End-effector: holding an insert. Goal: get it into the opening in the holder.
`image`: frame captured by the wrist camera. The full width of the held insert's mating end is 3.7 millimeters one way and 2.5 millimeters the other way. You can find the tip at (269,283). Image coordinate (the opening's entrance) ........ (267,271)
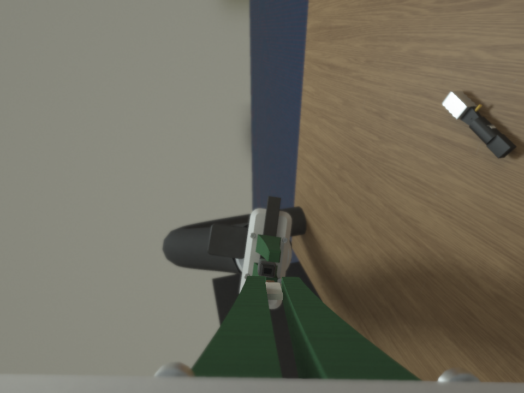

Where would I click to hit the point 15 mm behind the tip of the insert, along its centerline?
(272,289)
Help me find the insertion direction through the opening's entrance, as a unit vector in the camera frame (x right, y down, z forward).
[-0.03, 0.13, 0.99]
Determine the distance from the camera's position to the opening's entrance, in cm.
15.8 cm
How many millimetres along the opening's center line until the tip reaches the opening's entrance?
Unclear when looking along the axis: probably 20 to 37 mm. A side view would help.
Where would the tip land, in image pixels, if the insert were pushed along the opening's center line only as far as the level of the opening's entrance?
(267,275)
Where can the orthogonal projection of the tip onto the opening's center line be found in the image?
(270,277)
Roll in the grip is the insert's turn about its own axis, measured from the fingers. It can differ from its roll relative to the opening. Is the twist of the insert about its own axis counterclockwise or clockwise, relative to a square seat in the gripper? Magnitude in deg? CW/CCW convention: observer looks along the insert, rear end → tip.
Unclear from this view: somewhere between 5° clockwise and 29° counterclockwise. I'd look again from closer, or from another side.
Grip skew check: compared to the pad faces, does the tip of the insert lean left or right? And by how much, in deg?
0°
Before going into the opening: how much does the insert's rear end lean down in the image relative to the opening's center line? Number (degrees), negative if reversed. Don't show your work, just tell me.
0
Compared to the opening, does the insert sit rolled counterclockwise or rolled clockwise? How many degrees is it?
Hard to tell from this view: probably between 18° clockwise and 16° counterclockwise. A closer look or another angle would help.
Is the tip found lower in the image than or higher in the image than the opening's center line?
lower
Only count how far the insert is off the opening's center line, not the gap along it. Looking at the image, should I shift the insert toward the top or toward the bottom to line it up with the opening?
Shift it toward the top of the image.
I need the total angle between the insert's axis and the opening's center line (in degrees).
0
